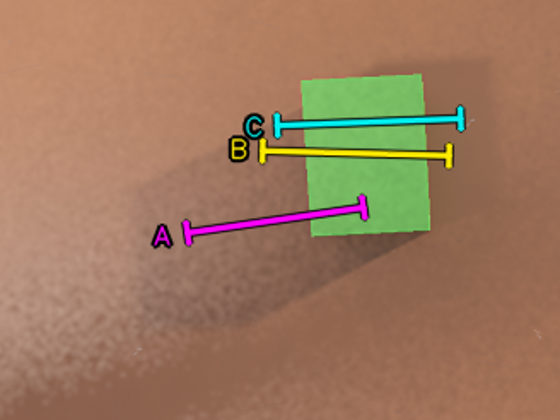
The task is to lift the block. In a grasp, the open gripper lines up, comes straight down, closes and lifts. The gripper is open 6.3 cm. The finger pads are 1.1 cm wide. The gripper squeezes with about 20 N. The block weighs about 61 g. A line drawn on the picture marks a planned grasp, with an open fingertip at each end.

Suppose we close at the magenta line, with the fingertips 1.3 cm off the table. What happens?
A finger hits the block on the way in.
